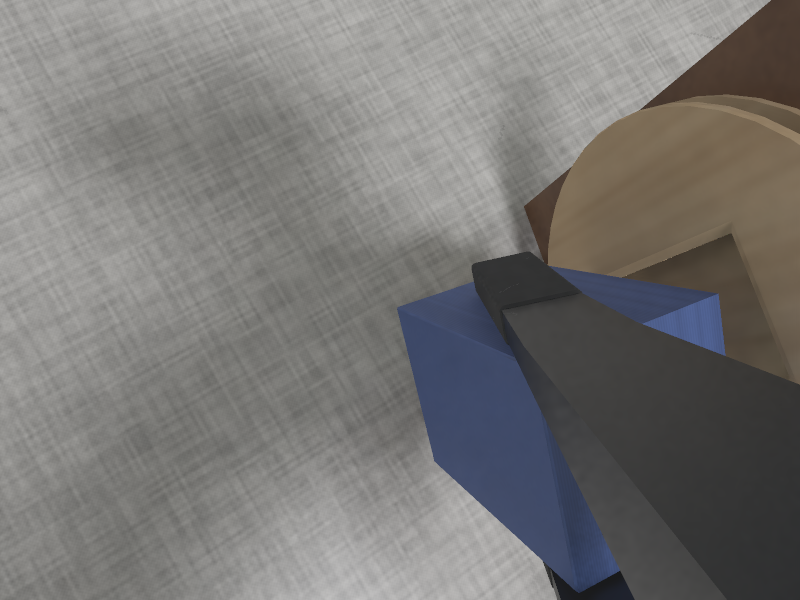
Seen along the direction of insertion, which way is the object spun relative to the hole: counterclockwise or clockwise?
It's spun clockwise.
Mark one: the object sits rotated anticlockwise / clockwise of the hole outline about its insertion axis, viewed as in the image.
clockwise
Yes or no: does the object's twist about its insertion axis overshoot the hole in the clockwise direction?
Yes
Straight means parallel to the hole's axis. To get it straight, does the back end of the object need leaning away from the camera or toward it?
Away from the camera
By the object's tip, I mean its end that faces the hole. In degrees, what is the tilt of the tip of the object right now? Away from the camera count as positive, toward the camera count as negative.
+3°
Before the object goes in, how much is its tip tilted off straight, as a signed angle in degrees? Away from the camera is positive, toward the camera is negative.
+3°
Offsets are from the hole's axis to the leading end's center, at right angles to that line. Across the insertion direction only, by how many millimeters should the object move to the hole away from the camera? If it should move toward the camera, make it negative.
+1.1 mm
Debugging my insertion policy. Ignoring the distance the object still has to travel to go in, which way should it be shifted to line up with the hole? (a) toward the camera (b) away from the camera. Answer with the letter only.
b
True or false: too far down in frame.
False
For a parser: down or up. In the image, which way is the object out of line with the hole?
up
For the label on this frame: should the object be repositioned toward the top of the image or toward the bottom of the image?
Bottom
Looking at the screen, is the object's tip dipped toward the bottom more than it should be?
No
